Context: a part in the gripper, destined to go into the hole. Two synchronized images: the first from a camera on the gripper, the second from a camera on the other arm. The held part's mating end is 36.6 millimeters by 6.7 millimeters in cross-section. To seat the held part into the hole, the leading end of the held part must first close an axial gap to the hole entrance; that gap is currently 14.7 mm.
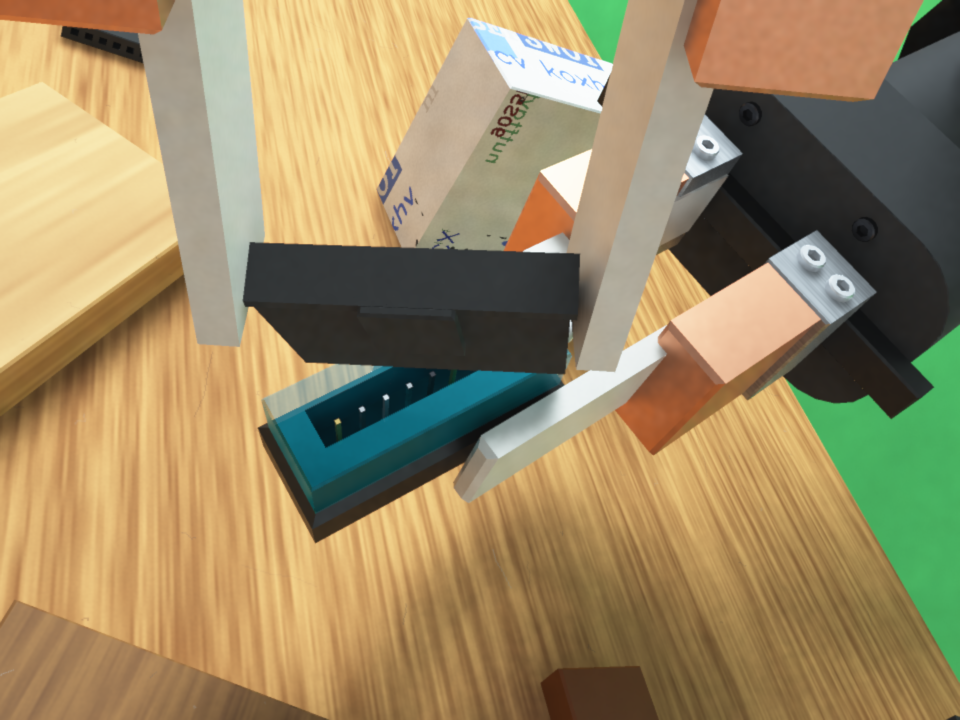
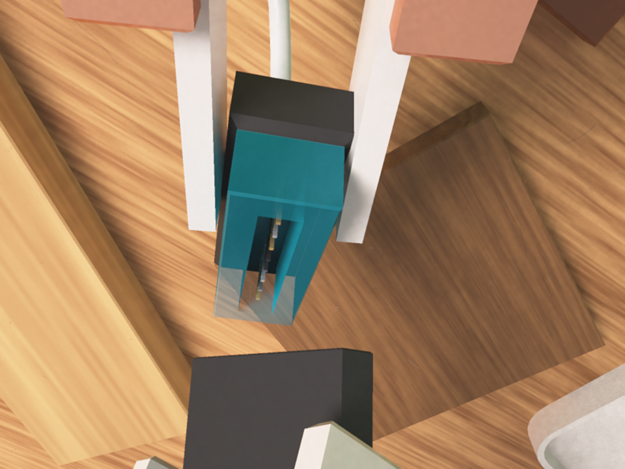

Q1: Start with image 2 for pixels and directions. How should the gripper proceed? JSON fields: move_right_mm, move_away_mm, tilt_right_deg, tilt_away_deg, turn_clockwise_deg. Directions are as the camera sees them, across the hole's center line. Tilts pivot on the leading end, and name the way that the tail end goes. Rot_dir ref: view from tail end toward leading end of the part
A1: {"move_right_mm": -2.5, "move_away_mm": -0.2, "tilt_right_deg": -2, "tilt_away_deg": -14, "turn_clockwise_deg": -35}
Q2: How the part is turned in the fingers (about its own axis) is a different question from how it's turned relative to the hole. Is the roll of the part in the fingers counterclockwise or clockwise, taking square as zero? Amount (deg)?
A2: 1.3° clockwise
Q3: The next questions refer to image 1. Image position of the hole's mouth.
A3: (421, 375)
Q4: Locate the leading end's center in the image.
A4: (435, 346)
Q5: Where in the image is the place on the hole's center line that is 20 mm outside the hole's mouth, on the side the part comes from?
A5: (428, 314)
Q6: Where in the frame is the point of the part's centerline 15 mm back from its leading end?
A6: (422, 311)
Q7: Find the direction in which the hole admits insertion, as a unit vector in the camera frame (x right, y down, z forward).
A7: [-0.11, 0.44, 0.89]
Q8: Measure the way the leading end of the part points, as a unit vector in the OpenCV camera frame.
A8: [0.07, 0.27, 0.96]
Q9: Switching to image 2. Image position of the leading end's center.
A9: (273, 354)
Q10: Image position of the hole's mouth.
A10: (266, 273)
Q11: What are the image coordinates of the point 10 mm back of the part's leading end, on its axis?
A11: (270, 418)
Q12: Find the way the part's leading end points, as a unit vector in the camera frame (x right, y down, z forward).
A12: [0.03, -0.96, 0.29]
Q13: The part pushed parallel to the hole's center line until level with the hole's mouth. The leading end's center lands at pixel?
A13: (280, 275)
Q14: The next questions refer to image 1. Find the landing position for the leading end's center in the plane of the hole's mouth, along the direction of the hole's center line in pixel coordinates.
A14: (430, 388)
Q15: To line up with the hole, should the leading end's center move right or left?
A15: Left
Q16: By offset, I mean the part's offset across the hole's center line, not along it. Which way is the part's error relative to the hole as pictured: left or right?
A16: Right
